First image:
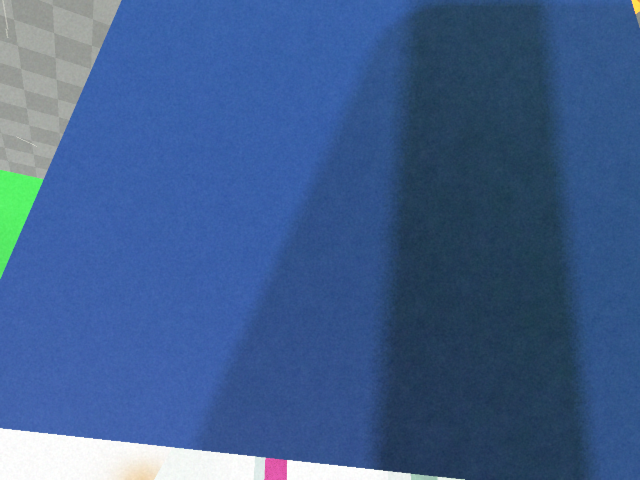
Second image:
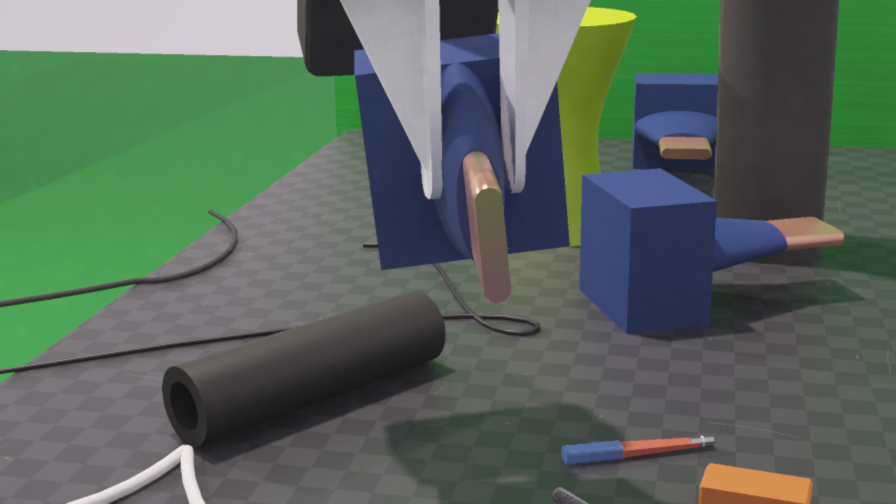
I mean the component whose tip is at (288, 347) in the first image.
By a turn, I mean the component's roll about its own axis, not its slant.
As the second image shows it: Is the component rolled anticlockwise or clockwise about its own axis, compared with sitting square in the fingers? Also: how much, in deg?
anticlockwise, 6 deg
